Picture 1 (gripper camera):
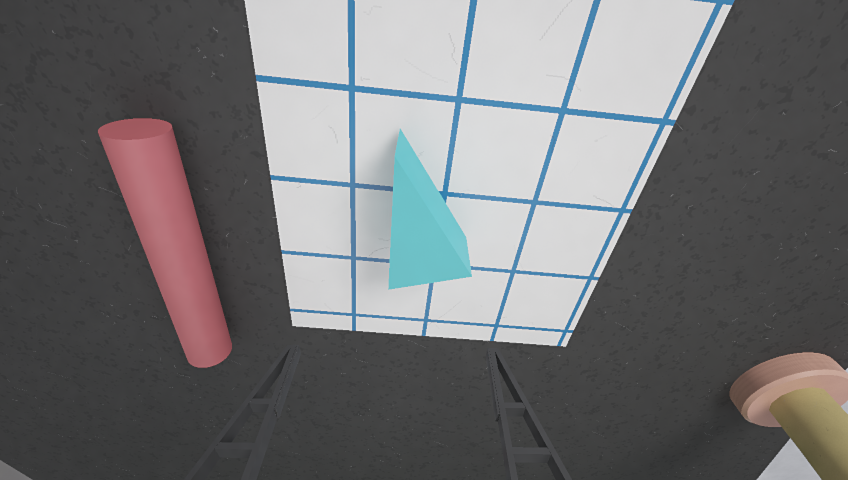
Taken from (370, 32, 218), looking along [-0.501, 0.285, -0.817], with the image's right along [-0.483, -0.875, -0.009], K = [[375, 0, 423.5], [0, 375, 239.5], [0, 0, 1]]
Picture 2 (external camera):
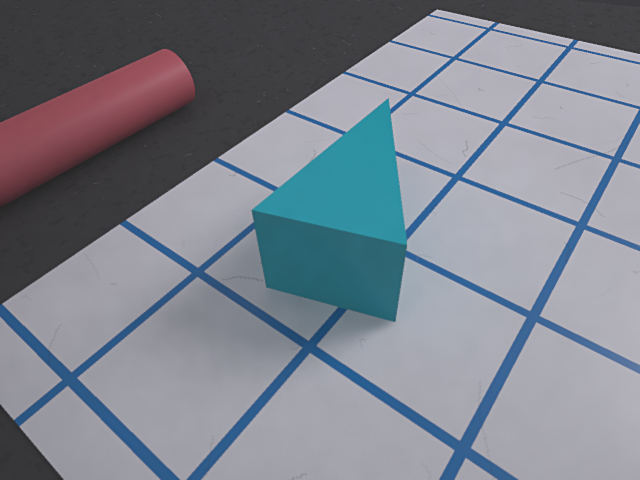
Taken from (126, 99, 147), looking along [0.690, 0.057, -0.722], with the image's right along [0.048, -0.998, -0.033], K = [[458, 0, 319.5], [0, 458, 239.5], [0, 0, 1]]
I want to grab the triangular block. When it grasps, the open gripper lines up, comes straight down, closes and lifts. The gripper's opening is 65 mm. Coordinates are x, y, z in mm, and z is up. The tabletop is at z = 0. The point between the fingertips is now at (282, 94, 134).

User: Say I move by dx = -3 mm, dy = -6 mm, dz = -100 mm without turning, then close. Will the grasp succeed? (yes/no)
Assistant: yes

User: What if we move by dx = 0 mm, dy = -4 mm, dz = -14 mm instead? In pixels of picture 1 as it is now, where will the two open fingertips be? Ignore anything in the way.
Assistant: (318, 315) and (491, 318)

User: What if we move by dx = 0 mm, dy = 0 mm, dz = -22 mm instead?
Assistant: (315, 304) and (479, 307)

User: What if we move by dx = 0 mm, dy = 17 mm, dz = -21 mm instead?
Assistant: (282, 319) and (441, 321)

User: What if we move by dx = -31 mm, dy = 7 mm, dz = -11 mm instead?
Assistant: (340, 374) and (495, 377)
